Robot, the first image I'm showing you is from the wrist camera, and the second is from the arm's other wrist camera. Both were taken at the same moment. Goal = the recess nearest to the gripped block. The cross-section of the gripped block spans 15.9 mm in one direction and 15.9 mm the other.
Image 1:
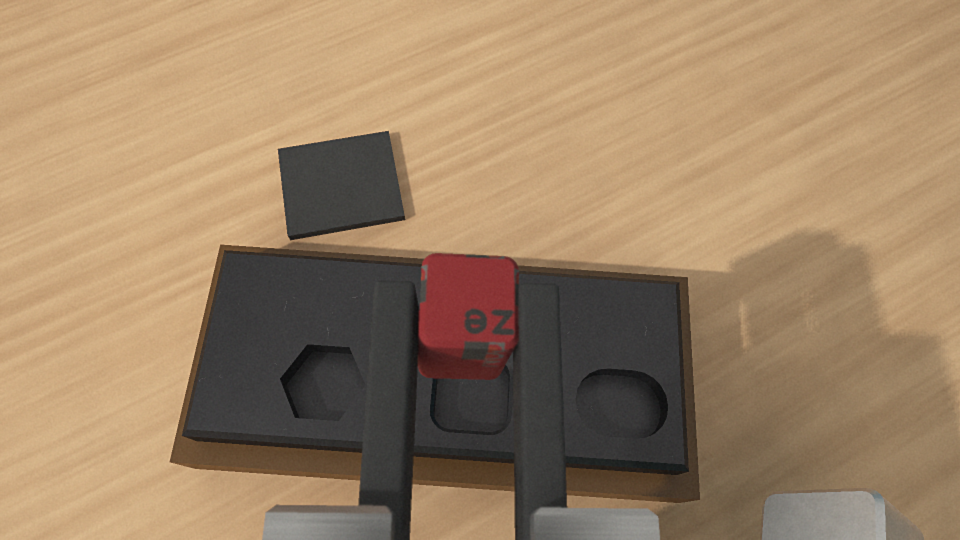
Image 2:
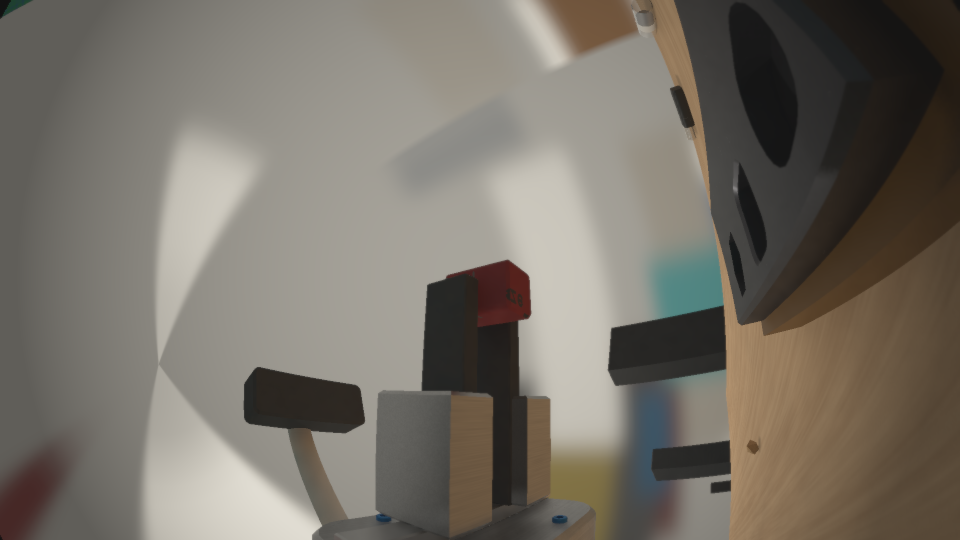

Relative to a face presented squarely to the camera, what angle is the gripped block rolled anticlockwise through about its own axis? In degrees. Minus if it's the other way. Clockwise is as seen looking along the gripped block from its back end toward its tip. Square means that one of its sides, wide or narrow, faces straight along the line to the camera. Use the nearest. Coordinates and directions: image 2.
22

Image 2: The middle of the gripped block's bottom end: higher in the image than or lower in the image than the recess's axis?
lower

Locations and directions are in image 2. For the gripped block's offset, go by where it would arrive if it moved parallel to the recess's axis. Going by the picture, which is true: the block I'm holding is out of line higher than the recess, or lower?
lower

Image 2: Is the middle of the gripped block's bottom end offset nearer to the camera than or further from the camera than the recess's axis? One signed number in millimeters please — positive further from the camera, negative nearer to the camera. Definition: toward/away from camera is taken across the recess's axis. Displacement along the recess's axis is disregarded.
1.3

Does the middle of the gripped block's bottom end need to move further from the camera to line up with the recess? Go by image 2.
no

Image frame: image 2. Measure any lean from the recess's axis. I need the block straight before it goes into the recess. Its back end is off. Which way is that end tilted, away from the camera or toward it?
Toward the camera.

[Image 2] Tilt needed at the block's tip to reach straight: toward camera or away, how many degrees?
Toward, 4°
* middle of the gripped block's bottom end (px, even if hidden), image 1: (460, 339)
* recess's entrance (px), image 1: (472, 392)
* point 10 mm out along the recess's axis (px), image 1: (472, 385)
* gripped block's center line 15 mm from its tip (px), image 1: (466, 315)
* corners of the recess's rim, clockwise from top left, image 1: (438, 353), (511, 358), (507, 432), (431, 427)
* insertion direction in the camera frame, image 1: [-0.02, 0.37, 0.93]
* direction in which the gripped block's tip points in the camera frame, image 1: [-0.09, 0.37, 0.93]
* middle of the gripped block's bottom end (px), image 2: (520, 289)
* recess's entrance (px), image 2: (748, 213)
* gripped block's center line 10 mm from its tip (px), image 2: (492, 295)
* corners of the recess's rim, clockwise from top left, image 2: (735, 154), (767, 238), (755, 267), (733, 196)
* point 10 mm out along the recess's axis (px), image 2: (713, 223)
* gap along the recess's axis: 68.5 mm
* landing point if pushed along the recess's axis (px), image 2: (752, 232)
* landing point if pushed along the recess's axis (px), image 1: (461, 405)

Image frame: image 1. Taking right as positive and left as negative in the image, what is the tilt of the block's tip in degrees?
-4°

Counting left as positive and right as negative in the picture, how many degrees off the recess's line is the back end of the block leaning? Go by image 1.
-4°
